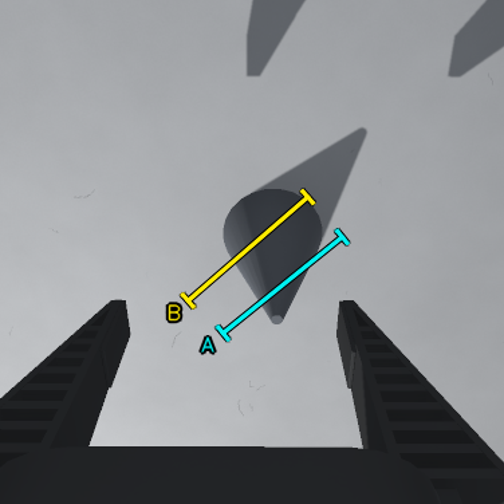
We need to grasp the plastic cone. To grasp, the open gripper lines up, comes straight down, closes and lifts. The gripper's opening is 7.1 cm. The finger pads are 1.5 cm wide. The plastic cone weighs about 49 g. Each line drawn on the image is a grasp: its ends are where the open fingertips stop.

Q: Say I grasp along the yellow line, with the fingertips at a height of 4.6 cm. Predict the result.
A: The fingers miss it, and close on air.
